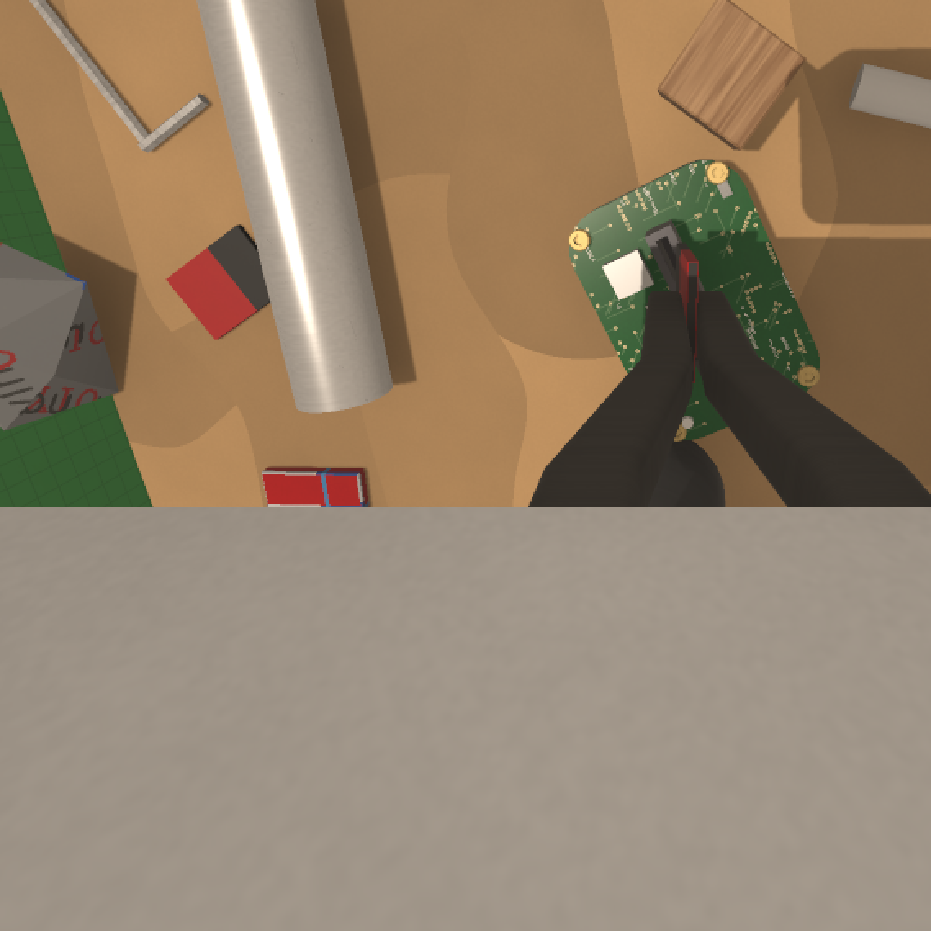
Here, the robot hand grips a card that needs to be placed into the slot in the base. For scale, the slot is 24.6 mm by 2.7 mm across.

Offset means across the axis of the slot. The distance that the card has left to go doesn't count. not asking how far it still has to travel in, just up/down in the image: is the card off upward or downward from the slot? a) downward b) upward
b
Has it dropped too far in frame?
No
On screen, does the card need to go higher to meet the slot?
No
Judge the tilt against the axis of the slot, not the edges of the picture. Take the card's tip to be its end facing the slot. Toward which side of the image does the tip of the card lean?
Left
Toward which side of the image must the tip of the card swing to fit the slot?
Right
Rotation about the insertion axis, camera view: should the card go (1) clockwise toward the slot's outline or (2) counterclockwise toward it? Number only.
2
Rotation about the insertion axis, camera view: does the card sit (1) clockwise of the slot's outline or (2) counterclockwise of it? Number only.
1
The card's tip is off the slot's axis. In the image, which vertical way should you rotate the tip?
Up
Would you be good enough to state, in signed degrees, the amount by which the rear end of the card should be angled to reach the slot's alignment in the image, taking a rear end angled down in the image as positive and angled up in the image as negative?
+1.9°
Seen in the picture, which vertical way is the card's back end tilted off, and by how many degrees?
Up, 1.9°
